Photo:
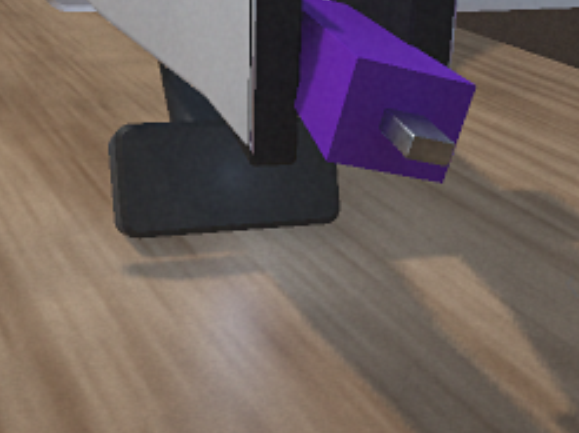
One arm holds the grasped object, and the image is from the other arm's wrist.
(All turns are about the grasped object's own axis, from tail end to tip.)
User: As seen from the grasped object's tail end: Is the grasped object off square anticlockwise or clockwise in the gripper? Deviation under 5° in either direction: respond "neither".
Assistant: Anticlockwise
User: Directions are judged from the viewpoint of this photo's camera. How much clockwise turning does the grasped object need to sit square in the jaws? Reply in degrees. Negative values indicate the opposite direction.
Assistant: -14
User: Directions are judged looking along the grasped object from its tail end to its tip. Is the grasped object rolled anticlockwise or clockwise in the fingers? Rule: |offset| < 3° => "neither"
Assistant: Anticlockwise
